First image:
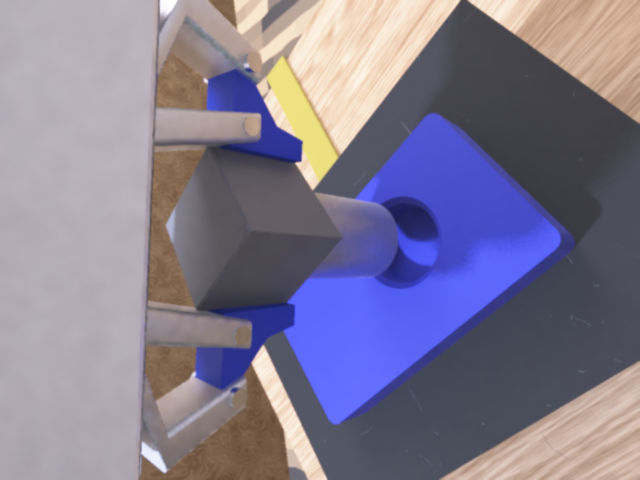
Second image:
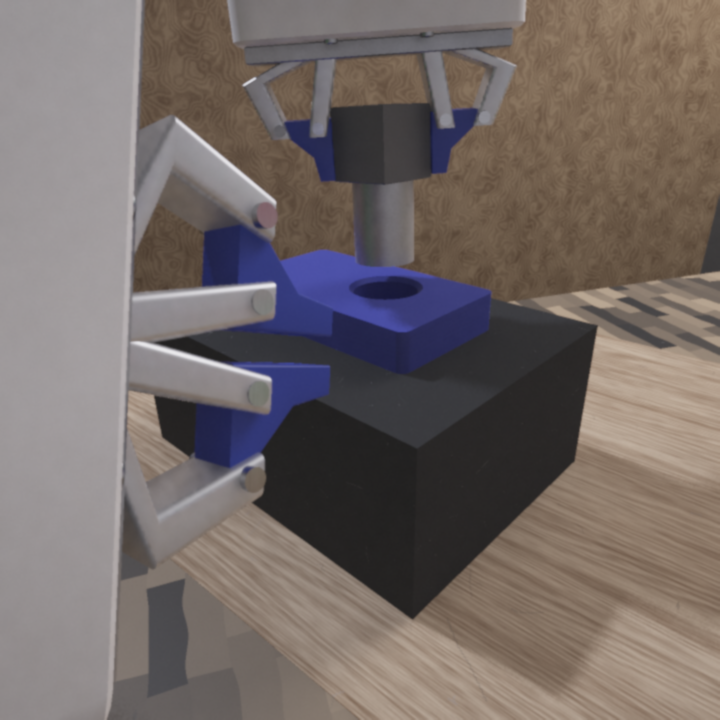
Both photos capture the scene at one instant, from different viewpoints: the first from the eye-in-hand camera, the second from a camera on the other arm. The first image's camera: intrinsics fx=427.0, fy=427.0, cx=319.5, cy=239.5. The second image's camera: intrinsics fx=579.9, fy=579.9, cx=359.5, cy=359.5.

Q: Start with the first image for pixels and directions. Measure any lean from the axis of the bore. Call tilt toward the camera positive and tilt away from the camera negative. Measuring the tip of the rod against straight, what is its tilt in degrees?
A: +3°
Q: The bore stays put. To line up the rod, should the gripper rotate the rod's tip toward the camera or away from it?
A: Rotate the tip 3° away from the camera.
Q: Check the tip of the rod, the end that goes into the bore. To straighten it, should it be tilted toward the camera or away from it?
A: Away from it
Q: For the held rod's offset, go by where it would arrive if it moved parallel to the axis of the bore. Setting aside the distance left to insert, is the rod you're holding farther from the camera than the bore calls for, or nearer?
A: Farther
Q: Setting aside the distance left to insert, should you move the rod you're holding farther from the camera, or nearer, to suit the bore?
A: Nearer
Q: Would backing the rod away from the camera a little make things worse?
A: Yes
